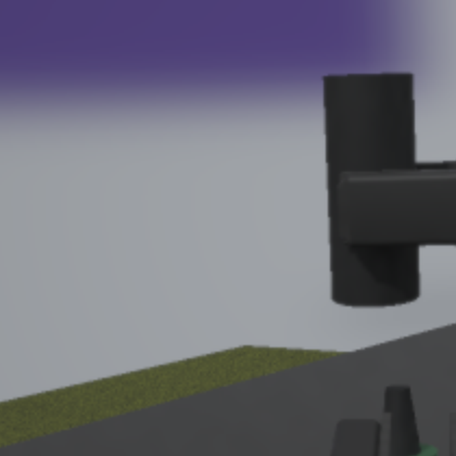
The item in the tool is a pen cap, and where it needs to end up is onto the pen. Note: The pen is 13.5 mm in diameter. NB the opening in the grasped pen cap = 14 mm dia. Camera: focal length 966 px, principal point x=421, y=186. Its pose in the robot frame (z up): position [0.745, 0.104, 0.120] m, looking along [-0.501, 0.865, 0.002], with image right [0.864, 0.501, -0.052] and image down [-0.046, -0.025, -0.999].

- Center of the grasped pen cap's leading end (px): x=376, y=298
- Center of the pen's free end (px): x=397, y=387
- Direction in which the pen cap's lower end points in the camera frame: [0.03, 1.00, 0.09]
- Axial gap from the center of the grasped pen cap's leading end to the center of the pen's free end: 13.1 mm
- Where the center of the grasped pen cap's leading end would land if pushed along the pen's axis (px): x=379, y=371
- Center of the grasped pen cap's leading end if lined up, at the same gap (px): x=393, y=307
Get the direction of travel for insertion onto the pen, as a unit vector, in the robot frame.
[0.00, 0.00, -1.00]
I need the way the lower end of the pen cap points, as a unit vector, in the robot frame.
[-0.06, 0.07, -1.00]
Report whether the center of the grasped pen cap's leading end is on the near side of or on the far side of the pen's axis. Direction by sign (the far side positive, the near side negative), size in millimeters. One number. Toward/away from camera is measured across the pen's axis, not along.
15.4
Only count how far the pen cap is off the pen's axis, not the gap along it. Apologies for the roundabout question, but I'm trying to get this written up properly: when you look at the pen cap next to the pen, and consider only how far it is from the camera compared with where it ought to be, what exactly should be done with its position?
Move it closer to the camera
